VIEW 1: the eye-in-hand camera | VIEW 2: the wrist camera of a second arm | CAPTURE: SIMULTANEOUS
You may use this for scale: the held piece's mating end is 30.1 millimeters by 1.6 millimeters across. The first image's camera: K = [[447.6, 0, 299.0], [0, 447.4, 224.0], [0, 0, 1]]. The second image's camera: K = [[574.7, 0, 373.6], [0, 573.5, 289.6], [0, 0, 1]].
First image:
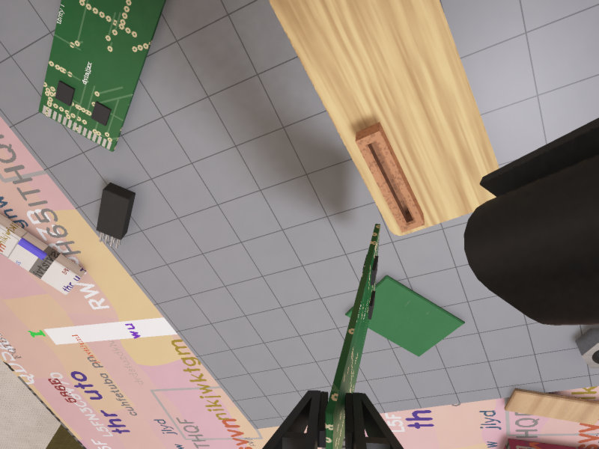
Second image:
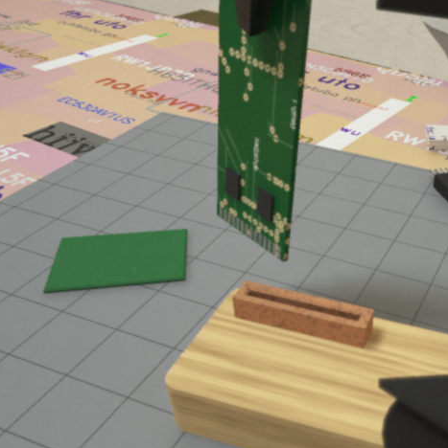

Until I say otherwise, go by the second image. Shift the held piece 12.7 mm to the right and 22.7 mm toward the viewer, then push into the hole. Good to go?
No. Tilt the held piece's tail end 7 degrees to the left and 3 degrees toward the viewer, pivoting on its tip. Roll it 27 degrees anticlockwise, as seen from its tail end. Then make that move, and guide it straight in.
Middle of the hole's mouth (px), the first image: (391, 185)
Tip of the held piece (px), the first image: (375, 261)
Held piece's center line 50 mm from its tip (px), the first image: (346, 382)
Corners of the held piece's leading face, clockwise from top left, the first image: (375, 223), (380, 223), (374, 295), (370, 294)
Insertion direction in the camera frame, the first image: [0.15, -0.56, 0.81]
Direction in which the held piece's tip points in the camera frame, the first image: [0.28, -0.53, 0.80]
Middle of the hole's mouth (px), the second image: (302, 303)
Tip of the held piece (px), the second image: (250, 237)
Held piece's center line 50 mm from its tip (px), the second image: (259, 50)
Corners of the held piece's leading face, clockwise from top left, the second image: (216, 215), (221, 214), (287, 260), (283, 262)
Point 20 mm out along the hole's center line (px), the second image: (301, 239)
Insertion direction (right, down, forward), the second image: [-0.05, 0.78, 0.63]
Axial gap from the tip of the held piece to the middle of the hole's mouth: 6.3 mm
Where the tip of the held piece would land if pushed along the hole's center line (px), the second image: (252, 255)
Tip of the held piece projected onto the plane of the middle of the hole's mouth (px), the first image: (375, 249)

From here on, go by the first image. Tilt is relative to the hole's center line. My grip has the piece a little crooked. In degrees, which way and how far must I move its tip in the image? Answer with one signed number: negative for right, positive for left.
7°

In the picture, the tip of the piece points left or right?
right
